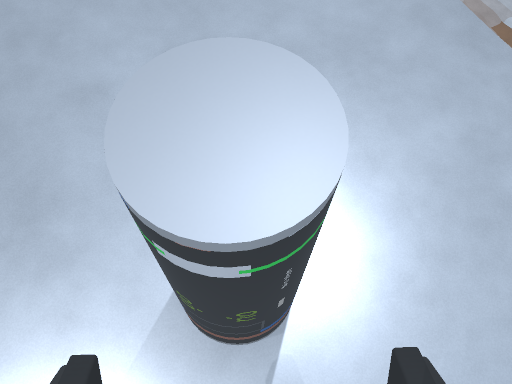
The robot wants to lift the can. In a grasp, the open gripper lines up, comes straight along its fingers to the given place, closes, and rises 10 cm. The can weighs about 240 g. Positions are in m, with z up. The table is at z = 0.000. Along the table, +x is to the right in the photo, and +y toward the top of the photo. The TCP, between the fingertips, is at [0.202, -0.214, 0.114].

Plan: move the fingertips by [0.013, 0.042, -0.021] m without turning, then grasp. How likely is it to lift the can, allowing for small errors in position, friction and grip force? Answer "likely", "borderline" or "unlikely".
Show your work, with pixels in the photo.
Open fingertips: [187, 229] and [393, 226]
Their height above the table: 0.093 m
Way in: a finger hits the can at [173, 257].
Answer: unlikely

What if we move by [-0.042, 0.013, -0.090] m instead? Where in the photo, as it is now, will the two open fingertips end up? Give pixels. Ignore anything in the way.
[62, 363] and [215, 359]

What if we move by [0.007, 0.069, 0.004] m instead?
[162, 100] and [385, 98]

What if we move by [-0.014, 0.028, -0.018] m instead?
[83, 273] and [306, 269]

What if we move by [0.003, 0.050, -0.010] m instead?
[148, 187] and [364, 184]
